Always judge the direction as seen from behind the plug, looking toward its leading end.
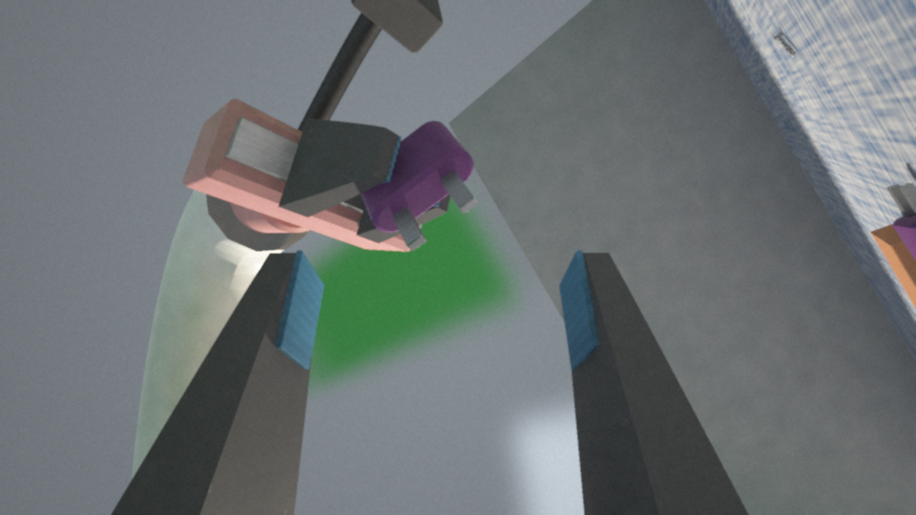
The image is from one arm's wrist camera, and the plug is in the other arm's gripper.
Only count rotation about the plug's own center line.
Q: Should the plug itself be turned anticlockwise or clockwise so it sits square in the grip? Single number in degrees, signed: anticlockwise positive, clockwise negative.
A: -19
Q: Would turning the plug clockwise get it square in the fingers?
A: yes
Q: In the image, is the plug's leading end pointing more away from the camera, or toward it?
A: toward
